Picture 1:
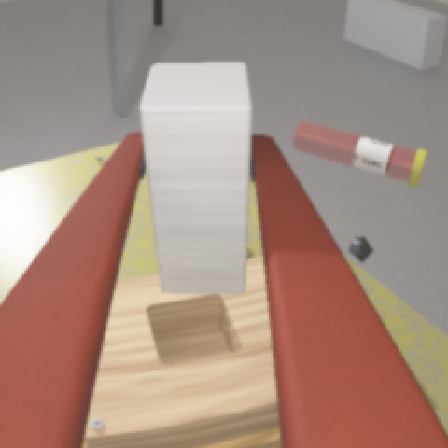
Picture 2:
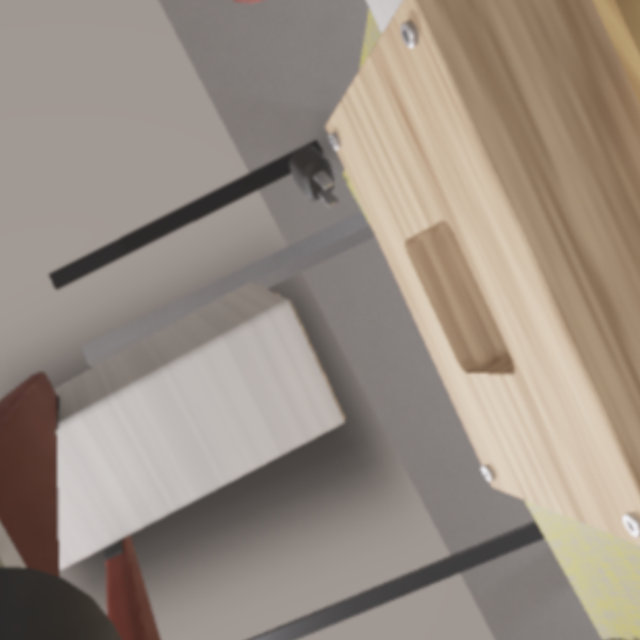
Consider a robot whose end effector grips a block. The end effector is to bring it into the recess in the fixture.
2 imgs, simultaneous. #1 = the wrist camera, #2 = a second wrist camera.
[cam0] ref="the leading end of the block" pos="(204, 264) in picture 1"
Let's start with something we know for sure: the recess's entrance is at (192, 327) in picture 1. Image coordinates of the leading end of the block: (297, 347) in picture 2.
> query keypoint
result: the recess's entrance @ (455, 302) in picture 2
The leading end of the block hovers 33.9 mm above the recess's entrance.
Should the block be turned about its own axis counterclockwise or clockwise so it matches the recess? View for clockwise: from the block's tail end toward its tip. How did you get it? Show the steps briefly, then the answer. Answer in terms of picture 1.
Across its tip, its midline runs from (166, 264) to (242, 264)
Matched to the recess, that would run from (166, 272) to (240, 256)
So it's rolled about 16° clockwise
Answer: Counterclockwise
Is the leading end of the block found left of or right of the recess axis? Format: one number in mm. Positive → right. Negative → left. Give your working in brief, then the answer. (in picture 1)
Tip at (204, 264), recess at (192, 327)
Gap along the axis ≈ 33.9 mm
Pushed straight in, it lands at (203, 320)
Its miss has a component of 10.9 px right
Scale that way ≈ 2.36 px/mm
Offset = 10.9 / 2.36 = 4.6 mm
Answer: 4.6
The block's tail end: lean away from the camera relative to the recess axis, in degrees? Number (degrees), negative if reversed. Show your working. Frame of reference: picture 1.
Tip at (204, 264)
50 mm back along its center line: (200, 158)
If it were straight, that would be at (205, 153)
The difference has a component of 5.2 px towards the camera
At about 1.56 px/mm, that's 5.2 / 1.56 = 3.3 mm
Its tail end leans asin(3.3 / 50) = 4° that way, so its tip points away from the camera
Answer: -4
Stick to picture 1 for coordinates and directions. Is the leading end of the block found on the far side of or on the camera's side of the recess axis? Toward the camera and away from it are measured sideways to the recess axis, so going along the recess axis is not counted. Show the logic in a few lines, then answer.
Picture 1: tip at (204, 264), recess at (192, 327)
Picture 2: tip at (297, 347), recess at (455, 302)
Let g be the gap along the axis, d the offset away from picture 1's camera, and s the offset to the right in picture 1
s ≈ 4.6 mm
In picture 1 it looks 24.5 mm out along the axis: 0.63 g + 0.77 d - 0.01 s = 24.5
In picture 2 it looks 33.1 mm out along the axis: 0.96 g + 0.28 d - 0.09 s = 33.1
Solving: g = 33.6 mm, d = 4.4 mm
Answer: Far side
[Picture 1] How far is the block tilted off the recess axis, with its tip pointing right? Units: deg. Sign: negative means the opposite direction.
2
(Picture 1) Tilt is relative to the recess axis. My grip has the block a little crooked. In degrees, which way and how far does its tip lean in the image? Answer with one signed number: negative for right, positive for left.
-2°
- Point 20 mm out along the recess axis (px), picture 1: (192, 296)
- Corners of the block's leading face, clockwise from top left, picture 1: (169, 238), (241, 238), (243, 293), (163, 293)
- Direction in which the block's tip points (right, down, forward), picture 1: [0.01, 0.88, 0.48]
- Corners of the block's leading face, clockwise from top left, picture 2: (253, 282), (291, 301), (345, 420), (302, 386)
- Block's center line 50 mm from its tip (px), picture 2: (103, 451)
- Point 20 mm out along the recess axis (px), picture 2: (368, 342)
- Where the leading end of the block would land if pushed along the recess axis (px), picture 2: (441, 280)
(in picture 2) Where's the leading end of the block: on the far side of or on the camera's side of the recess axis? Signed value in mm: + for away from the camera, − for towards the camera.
2.3
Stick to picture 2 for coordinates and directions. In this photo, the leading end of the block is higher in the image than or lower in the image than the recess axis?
Higher
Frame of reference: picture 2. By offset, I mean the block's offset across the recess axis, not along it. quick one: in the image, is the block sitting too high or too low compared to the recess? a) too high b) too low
a
